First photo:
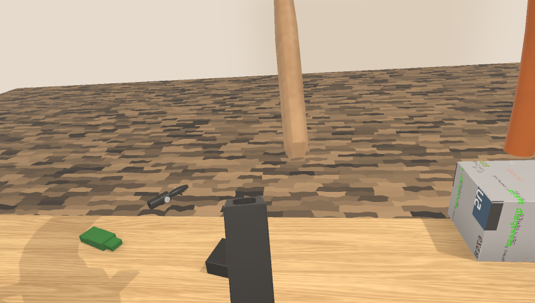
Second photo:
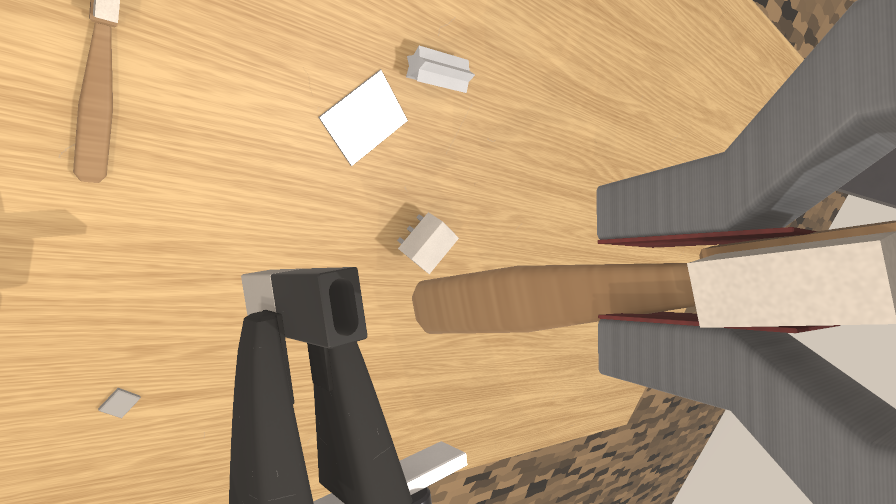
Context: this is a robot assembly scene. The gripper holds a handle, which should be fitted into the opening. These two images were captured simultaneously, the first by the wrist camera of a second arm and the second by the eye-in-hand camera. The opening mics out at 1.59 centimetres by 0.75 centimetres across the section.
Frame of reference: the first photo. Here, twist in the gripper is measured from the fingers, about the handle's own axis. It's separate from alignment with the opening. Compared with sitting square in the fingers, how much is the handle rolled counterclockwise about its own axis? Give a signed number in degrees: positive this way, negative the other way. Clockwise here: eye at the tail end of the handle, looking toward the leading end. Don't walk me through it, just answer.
10
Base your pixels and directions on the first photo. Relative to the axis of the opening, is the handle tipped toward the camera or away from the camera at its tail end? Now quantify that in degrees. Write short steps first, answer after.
If it were straight, the handle would be seen about 90° from end-on
It's seen about 95° from end-on
Its tail end leans 95 - 90 = 5° away from the camera, so its leading end points toward the camera
Final answer: away, 5°
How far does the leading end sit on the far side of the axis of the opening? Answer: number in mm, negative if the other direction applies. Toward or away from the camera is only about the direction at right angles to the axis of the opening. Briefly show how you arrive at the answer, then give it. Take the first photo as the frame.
The first photo: leading end at (296,159), opening at (244,201)
The second photo: leading end at (419,307), opening at (344,307)
Let g be the gap along the axis, d the offset away from the first photo's camera, and s the offset to the right in the first photo
s ≈ 16.8 mm
In the first photo it looks 10.9 mm out along the axis: 0.99 g + 0.12 d - 0.01 s = 10.9
In the second photo it looks -1.9 mm across the axis (down is positive): -0.98 d - 0.22 s = -1.9
Solving: g = 11.4 mm, d = -1.8 mm
Final answer: -1.8
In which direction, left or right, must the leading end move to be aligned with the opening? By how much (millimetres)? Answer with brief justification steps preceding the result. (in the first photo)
Leading end at (296,159), opening at (244,201)
Gap along the axis ≈ 11.4 mm
Pushed straight in, it lands at (300,197)
Its miss has a component of 55.7 px right
Scale that way ≈ 3.32 px/mm
Offset = 55.7 / 3.32 = 16.8 mm
Final answer: left, 16.8 mm
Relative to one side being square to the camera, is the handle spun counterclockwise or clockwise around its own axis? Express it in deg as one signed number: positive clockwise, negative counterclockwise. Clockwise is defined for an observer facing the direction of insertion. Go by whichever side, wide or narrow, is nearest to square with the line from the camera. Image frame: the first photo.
-9
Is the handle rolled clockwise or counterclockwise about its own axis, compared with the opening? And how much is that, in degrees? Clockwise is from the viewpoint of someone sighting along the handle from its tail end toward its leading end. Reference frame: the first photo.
0°
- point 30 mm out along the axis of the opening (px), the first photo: (236,103)
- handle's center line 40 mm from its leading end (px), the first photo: (285,32)
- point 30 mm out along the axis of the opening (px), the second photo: (405,313)
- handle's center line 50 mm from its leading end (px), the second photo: (561,295)
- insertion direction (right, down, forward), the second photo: [-0.62, 0.04, 0.79]
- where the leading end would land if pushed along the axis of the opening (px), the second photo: (396,305)
